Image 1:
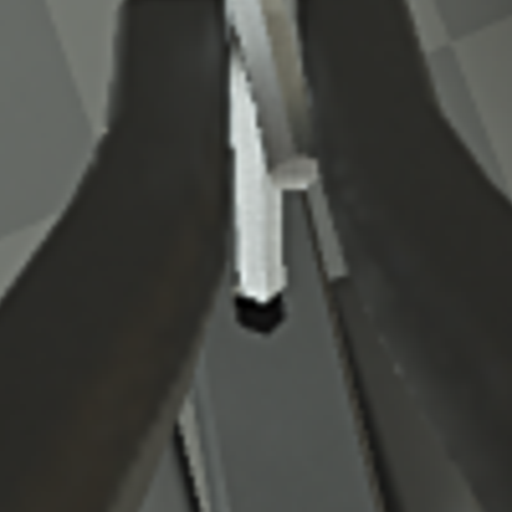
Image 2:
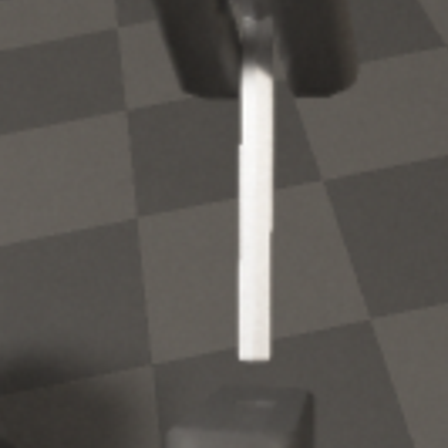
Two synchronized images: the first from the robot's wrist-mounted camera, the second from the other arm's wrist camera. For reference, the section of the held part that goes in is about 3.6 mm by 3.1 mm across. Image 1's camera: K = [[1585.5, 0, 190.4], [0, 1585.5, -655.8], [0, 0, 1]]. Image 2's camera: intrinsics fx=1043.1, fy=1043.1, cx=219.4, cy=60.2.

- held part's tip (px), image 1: [261, 279]
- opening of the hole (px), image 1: [261, 303]
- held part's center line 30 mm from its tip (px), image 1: [252, 47]
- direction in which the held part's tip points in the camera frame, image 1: [0.04, 0.84, 0.54]
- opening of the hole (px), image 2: [254, 403]
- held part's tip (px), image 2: [254, 360]
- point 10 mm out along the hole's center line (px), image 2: [255, 302]
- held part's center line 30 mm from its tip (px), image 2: [257, 74]
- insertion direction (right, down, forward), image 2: [-0.02, 0.98, -0.21]
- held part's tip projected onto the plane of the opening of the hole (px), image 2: [253, 403]
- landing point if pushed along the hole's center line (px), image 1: [261, 307]
